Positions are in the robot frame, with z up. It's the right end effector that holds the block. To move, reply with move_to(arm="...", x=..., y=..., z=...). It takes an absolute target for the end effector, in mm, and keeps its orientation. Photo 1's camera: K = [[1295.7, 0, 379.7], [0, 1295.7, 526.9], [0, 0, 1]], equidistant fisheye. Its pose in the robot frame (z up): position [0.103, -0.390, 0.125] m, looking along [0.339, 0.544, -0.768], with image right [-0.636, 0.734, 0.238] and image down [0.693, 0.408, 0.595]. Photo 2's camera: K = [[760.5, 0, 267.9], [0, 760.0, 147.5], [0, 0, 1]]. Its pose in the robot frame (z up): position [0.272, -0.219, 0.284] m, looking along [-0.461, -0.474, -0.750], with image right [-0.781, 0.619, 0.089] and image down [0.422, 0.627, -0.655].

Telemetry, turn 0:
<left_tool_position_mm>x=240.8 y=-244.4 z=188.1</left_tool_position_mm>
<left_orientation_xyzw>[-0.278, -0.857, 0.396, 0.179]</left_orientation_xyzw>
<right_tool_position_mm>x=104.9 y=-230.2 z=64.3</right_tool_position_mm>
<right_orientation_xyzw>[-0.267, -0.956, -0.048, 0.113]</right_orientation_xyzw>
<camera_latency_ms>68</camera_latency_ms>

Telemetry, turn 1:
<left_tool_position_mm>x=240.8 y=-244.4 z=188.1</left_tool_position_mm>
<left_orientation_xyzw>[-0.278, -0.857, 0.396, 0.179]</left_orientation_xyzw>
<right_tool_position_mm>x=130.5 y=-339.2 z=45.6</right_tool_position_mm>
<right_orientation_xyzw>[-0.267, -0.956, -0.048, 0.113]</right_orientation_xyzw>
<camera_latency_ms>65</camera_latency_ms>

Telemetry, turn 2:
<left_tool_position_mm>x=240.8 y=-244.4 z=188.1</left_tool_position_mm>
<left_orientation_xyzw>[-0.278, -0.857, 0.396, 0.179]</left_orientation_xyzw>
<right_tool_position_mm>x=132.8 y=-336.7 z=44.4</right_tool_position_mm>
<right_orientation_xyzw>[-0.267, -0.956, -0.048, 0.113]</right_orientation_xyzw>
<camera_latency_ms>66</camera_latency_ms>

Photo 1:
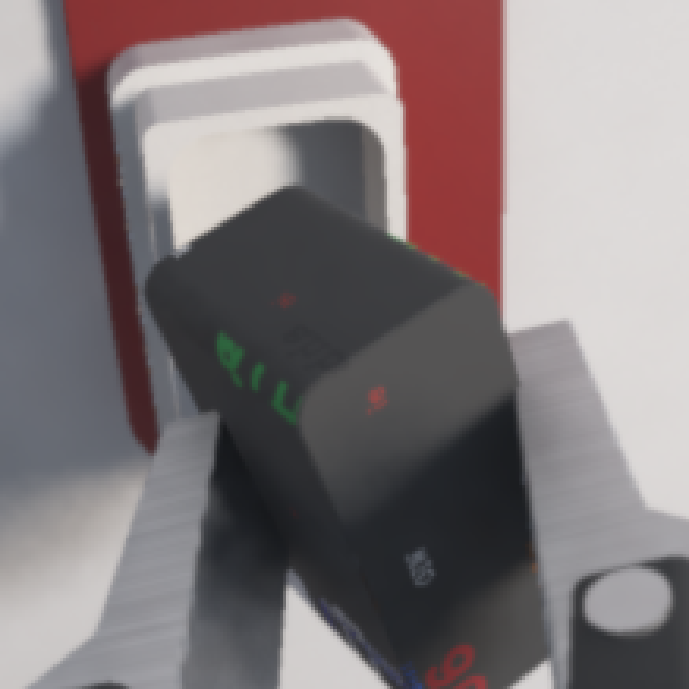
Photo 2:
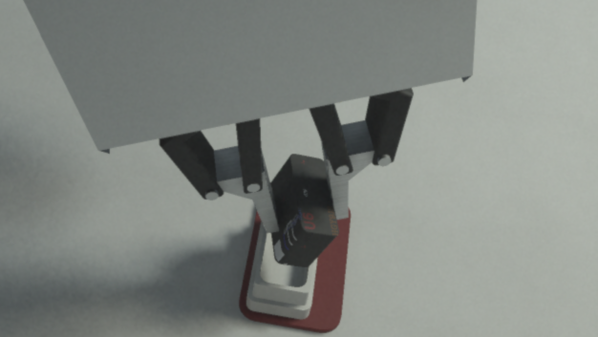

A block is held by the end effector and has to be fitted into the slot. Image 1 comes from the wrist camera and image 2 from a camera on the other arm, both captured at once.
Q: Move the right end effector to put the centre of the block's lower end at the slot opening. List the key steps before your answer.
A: Now at x=132.8 y=-336.7 z=44.4
Move by x=-1.4 y=1.3 z=-12.3
x: 132.8 - 1.4 = 131.4
y: -336.7 + 1.3 = -335.4
z: 44.4 - 12.3 = 32.1
Final answer: move_to(arm="right", x=131.4, y=-335.4, z=32.1)
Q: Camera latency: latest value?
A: 66 ms
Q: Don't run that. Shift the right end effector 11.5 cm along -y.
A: move_to(arm="right", x=132.8, y=-451.7, z=44.4)
